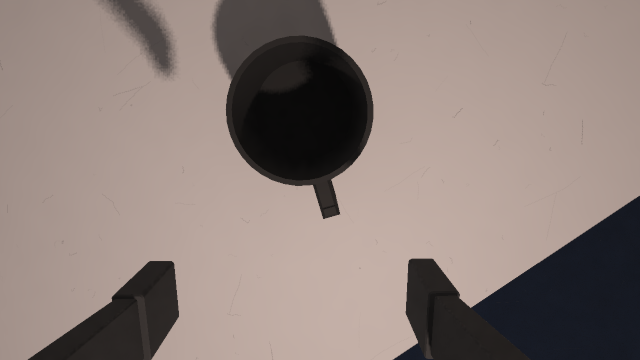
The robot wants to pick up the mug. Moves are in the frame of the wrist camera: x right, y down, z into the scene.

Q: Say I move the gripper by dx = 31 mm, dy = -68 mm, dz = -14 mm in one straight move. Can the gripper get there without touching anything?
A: Yes
